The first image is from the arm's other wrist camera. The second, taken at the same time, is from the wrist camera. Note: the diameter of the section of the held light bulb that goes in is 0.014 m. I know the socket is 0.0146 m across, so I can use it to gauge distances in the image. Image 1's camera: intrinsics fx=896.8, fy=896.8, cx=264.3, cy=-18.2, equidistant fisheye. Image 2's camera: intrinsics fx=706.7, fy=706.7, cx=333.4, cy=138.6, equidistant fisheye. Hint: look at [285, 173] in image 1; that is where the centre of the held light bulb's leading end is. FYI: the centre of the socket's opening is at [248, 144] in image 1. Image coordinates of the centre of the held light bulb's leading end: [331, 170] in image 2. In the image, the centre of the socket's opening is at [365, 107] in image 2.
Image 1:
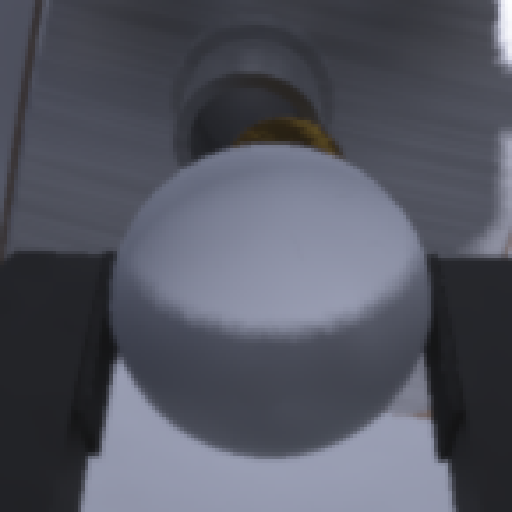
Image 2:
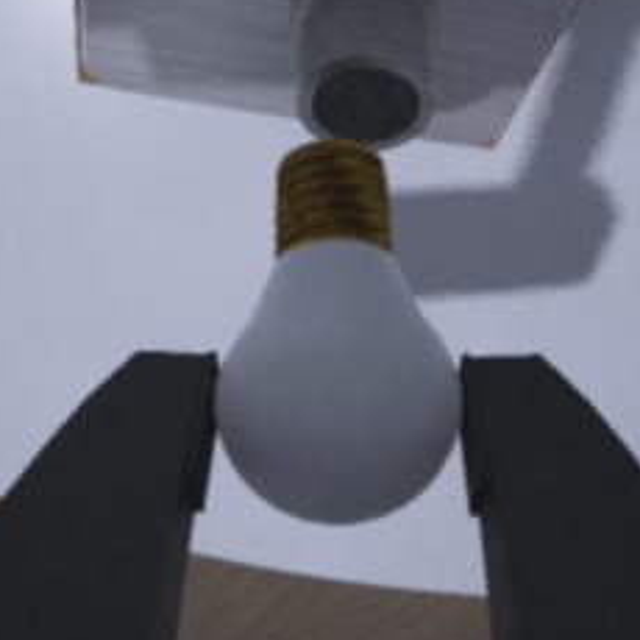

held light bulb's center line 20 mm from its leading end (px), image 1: [276, 250]
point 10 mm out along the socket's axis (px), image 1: [245, 177]
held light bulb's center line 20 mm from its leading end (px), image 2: [335, 319]
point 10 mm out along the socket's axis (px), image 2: [366, 166]
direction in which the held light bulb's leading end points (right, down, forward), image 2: [-0.03, -0.79, 0.61]
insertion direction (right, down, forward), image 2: [0.02, -0.75, 0.66]
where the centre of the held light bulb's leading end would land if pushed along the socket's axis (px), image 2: [332, 110]
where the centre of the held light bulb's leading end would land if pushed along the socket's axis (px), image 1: [285, 139]

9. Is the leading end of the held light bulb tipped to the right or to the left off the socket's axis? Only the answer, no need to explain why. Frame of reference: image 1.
right

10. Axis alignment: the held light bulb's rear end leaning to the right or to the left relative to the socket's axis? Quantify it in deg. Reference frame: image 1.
3° left

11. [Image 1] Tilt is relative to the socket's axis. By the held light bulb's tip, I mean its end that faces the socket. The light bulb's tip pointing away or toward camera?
away

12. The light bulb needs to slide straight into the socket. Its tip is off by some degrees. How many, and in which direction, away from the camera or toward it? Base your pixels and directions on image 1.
3 degrees, away from the camera.

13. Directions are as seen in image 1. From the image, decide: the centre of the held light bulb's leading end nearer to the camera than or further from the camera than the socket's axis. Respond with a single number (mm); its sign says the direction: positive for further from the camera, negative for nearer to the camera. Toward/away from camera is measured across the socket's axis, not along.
-0.8

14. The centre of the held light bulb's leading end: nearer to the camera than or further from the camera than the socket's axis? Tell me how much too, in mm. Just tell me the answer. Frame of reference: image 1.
0.8 mm nearer
